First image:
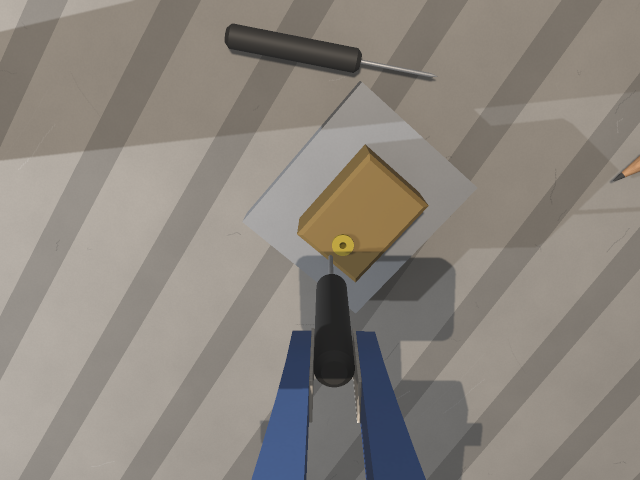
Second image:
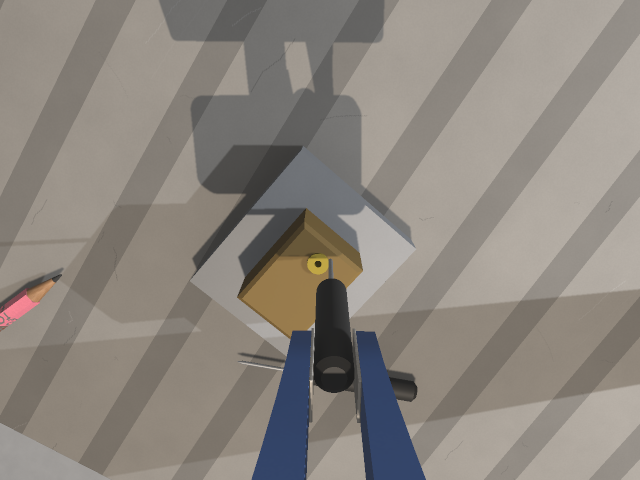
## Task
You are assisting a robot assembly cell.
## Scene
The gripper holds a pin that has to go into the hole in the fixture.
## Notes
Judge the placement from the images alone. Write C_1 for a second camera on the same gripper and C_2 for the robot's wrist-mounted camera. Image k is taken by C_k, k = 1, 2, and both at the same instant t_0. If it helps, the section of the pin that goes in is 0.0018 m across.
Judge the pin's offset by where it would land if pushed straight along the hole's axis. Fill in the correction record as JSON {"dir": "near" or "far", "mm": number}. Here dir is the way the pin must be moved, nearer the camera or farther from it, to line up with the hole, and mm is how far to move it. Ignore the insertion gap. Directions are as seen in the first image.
{"dir": "near", "mm": 2.8}

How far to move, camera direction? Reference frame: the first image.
2.8 mm toward the camera.

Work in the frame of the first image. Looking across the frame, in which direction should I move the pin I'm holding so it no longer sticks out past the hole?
To the right.

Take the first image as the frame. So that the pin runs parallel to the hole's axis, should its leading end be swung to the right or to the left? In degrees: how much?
0°
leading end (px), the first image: (330, 255)
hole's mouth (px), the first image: (342, 245)
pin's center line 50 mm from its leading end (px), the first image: (332, 302)
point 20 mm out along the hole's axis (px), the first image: (344, 261)
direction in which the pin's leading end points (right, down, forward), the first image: [0.01, -0.29, 0.96]
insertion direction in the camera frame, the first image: [0.01, -0.30, 0.95]
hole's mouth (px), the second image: (318, 264)
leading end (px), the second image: (330, 258)
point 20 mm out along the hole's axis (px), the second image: (317, 280)
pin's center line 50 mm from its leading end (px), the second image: (331, 307)
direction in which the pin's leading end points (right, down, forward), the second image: [0.01, -0.29, 0.96]
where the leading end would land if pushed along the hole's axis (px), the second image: (330, 256)
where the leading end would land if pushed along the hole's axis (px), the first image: (330, 252)
